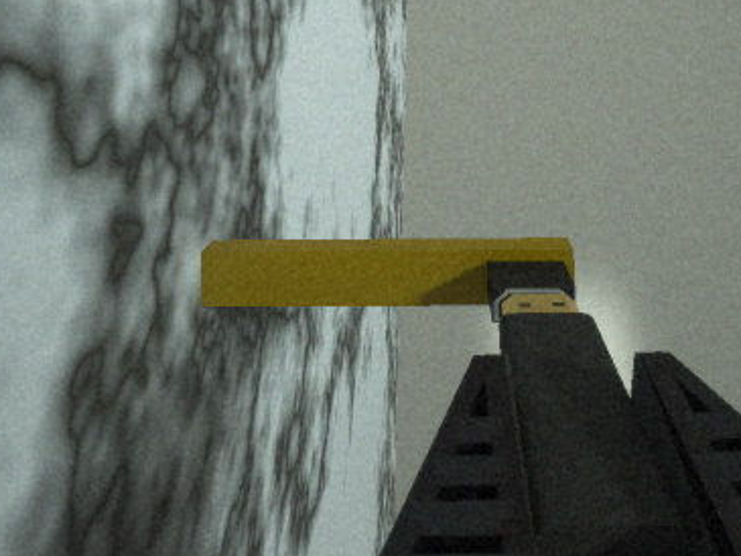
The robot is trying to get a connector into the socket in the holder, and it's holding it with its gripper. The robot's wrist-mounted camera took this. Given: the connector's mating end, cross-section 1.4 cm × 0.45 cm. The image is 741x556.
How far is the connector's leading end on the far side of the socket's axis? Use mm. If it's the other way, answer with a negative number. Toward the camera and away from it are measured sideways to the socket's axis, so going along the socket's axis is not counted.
-3.3
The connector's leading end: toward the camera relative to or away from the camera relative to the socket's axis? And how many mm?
Toward, 3.3 mm
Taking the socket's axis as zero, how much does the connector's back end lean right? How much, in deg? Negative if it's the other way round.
-1
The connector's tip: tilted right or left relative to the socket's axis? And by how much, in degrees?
Right, 1°
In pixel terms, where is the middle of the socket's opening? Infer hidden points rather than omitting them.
[533, 305]
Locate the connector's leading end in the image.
[538, 305]
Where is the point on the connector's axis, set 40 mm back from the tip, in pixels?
[590, 480]
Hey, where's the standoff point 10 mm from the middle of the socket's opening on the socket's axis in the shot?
[542, 333]
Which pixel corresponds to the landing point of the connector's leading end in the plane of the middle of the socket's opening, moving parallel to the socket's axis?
[533, 287]
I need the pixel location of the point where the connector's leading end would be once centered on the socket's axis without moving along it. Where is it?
[539, 324]
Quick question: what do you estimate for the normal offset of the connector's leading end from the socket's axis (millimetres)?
3.5 mm
